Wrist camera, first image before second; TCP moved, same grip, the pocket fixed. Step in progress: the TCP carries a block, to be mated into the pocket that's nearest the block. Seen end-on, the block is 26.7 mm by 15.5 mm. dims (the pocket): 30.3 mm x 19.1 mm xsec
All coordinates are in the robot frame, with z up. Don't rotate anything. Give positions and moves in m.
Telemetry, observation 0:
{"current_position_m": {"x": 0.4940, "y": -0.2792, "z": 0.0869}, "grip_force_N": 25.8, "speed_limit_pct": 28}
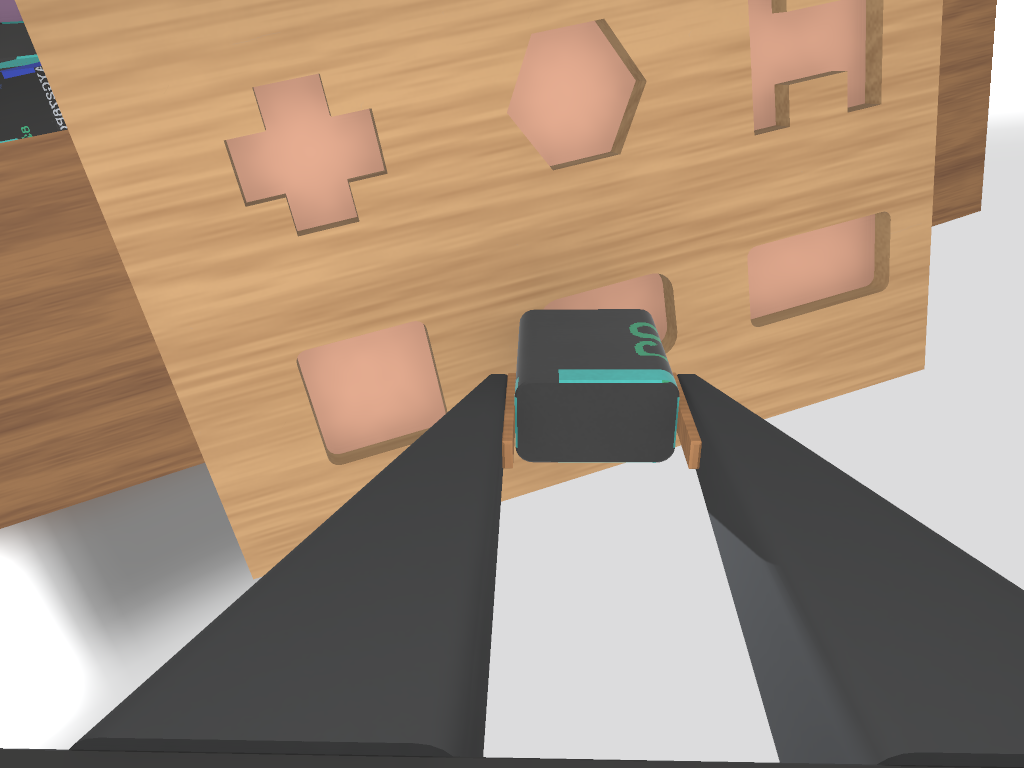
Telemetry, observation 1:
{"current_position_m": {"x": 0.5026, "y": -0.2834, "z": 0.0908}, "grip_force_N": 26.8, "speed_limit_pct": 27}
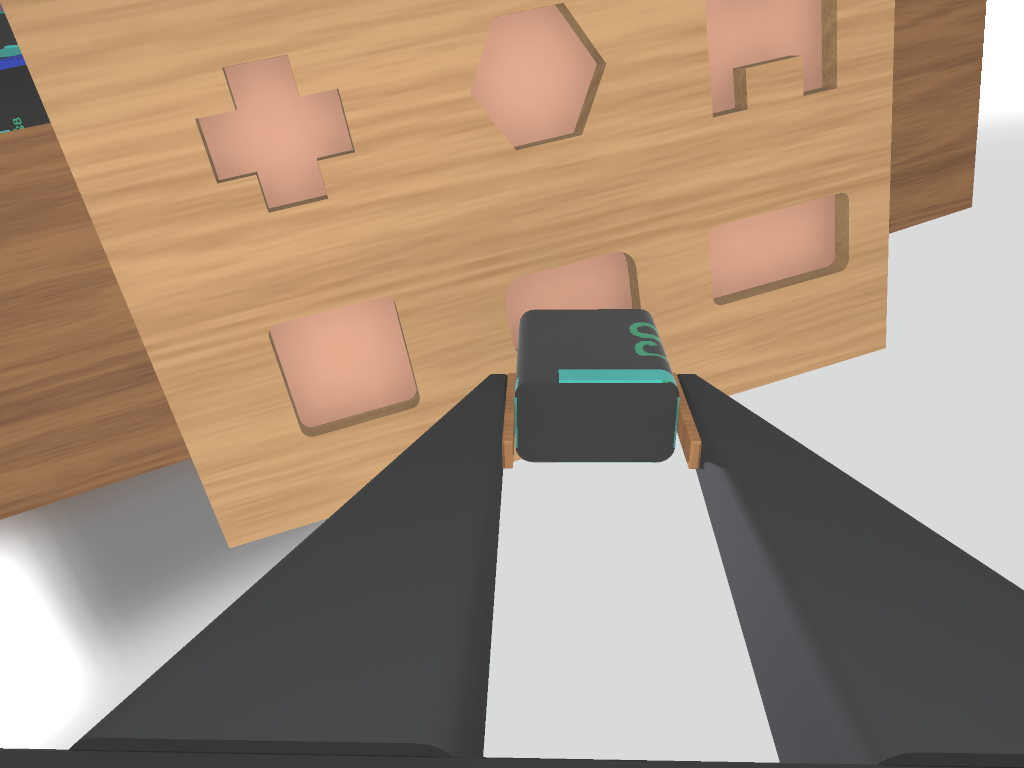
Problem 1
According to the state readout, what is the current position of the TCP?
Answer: {"x": 0.5026, "y": -0.2834, "z": 0.0908}
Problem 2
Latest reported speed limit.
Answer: 27%
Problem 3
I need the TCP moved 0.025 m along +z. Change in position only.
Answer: {"x": 0.0000, "y": 0.0000, "z": 0.0250}
